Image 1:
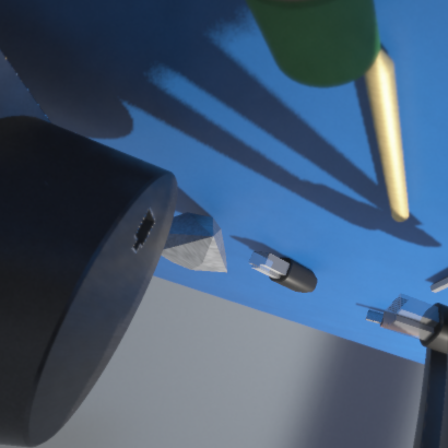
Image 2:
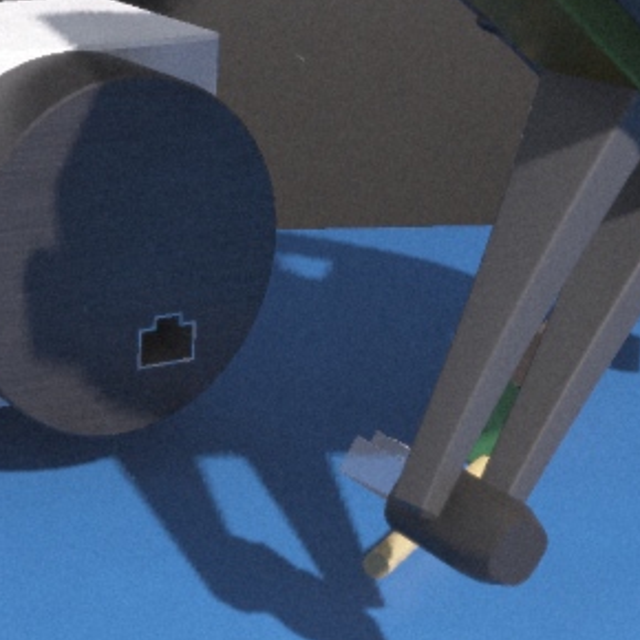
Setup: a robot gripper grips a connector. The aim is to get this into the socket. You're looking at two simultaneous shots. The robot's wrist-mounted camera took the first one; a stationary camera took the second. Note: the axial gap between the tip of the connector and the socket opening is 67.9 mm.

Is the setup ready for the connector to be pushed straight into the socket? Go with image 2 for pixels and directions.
Not yet. Turn the connector 31° anticlockwise, as seen from its rear end. Then slide it straight in.
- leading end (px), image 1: (391, 310)
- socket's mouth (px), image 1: (145, 228)
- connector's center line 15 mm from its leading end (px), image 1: (429, 323)
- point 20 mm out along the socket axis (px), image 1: (233, 257)
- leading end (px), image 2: (369, 463)
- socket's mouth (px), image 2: (166, 344)
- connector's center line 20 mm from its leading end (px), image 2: (440, 507)
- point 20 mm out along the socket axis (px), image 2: (220, 376)
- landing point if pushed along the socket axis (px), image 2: (167, 345)
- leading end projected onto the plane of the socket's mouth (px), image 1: (145, 227)
